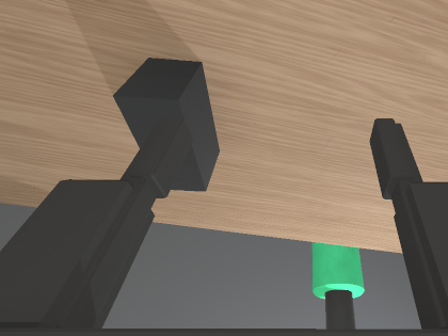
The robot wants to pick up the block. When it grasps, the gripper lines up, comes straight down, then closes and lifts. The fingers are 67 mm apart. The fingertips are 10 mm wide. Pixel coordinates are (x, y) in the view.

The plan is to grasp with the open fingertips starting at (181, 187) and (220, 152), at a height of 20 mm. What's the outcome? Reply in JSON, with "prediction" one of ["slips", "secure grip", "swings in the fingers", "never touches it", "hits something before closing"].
{"prediction": "slips"}
